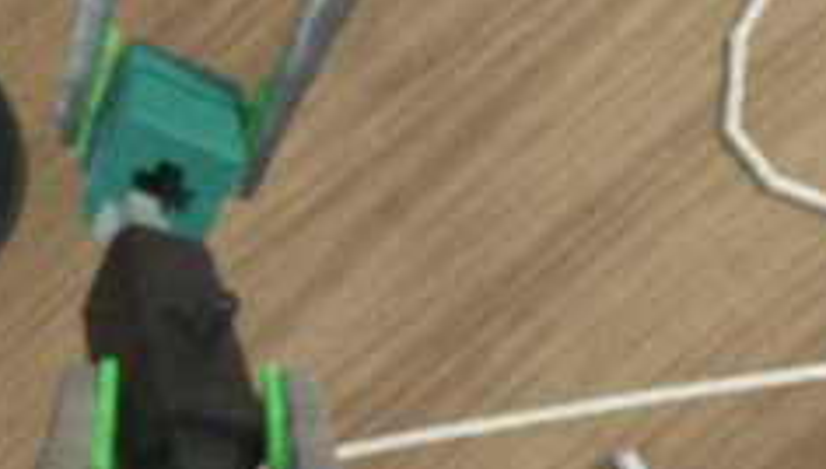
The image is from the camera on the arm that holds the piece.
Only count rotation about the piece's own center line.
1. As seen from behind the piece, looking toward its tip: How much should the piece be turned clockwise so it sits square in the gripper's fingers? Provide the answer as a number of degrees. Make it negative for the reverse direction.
-22
